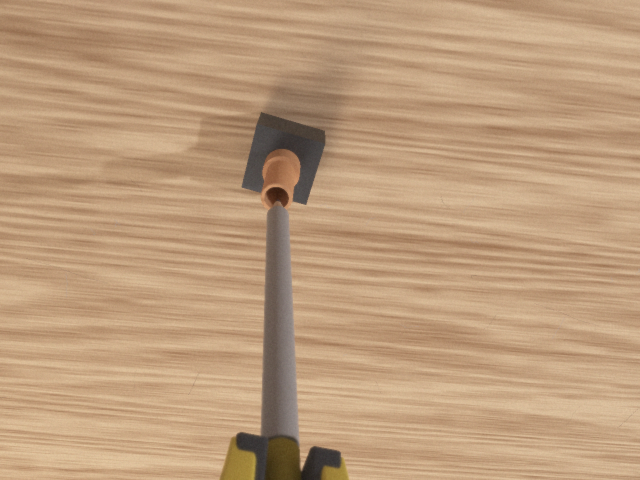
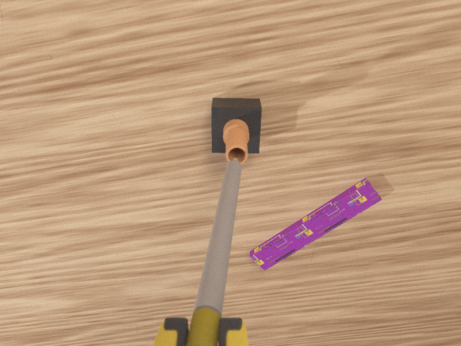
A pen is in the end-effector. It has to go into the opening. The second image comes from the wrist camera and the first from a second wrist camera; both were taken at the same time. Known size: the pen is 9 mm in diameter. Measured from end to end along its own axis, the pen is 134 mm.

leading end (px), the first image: [277, 200]
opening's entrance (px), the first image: [276, 198]
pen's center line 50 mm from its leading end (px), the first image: [278, 267]
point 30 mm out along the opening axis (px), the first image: [270, 230]
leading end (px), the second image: [235, 157]
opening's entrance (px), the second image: [236, 155]
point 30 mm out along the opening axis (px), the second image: [237, 180]
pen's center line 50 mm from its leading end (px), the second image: [228, 199]
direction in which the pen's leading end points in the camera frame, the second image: [0.09, -0.44, 0.89]
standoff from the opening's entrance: 2 mm
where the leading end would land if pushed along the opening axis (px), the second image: [235, 155]
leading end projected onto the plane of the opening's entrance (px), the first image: [278, 198]
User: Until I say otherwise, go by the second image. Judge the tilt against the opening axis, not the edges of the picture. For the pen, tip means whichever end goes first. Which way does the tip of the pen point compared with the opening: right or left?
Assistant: Right
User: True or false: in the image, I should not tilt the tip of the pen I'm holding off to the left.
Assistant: False
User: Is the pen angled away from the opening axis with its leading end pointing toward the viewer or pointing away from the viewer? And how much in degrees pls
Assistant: away, 2 deg
